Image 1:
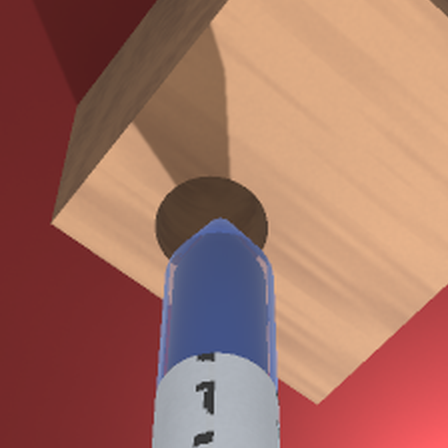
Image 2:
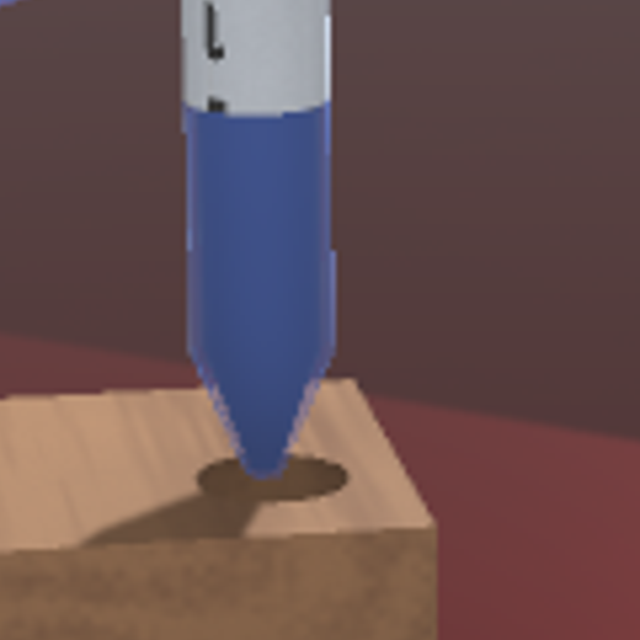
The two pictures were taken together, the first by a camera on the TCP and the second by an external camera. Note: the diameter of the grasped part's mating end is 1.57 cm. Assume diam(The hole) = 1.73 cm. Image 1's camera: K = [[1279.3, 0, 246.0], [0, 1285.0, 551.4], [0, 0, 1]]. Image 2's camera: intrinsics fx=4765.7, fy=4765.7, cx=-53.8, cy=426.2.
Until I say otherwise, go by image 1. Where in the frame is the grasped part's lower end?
(220, 229)

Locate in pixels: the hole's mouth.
(211, 228)

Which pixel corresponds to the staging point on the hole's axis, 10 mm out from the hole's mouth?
(209, 264)

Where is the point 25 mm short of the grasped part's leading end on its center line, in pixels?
(218, 324)

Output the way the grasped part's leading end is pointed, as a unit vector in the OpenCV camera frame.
[0.00, -0.70, 0.72]

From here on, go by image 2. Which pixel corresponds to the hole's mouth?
(272, 477)

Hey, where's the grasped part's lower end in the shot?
(263, 473)

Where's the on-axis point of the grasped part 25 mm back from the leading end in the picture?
(259, 256)

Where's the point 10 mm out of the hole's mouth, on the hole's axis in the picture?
(271, 391)

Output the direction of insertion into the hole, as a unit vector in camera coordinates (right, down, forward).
[0.03, 0.95, 0.30]

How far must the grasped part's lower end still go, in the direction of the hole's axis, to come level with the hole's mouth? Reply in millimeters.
0 mm

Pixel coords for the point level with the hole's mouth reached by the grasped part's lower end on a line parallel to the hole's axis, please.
(263, 475)

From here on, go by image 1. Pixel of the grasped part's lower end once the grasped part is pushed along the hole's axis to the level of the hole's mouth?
(220, 229)

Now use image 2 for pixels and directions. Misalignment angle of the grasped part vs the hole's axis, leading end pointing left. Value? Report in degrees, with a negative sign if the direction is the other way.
0

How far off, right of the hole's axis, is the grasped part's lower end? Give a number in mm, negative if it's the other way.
-1

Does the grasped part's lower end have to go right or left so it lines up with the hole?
Right

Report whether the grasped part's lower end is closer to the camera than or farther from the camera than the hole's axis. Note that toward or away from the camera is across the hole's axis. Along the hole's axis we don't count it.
Farther
